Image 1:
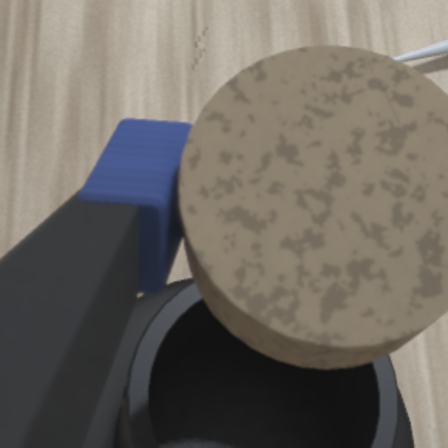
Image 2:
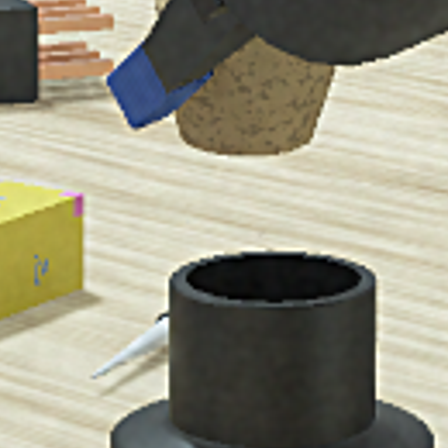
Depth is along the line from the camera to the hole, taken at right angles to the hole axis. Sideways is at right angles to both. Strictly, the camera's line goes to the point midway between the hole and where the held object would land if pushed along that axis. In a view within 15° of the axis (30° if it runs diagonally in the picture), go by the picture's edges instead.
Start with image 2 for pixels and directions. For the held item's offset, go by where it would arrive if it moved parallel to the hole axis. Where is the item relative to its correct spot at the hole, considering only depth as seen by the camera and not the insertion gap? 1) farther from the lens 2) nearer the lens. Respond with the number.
1
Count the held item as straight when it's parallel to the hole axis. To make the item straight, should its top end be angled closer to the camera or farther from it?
It should be angled farther from the camera.
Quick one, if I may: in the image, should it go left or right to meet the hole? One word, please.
right
